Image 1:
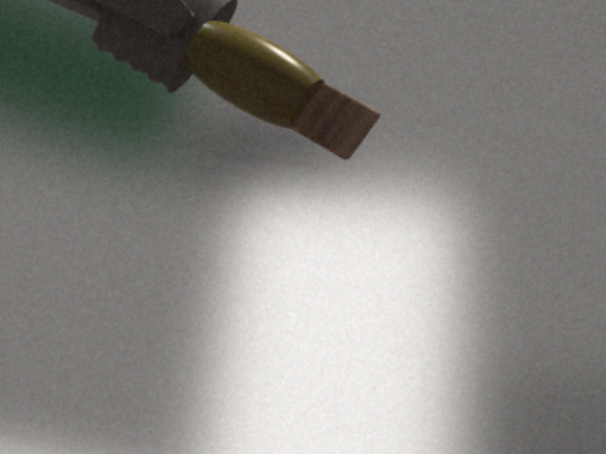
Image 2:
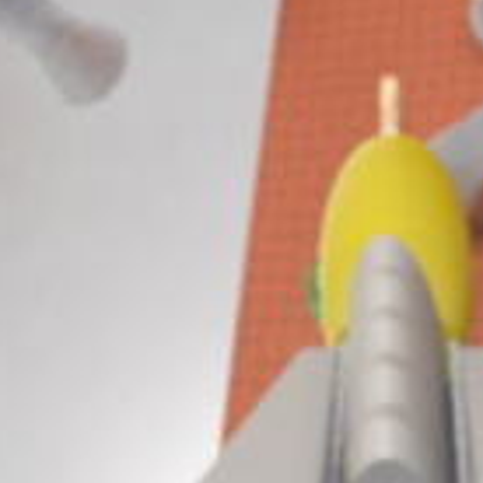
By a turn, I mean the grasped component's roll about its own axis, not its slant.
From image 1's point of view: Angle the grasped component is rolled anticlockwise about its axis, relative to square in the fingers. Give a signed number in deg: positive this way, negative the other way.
-5.2
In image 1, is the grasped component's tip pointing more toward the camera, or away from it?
toward
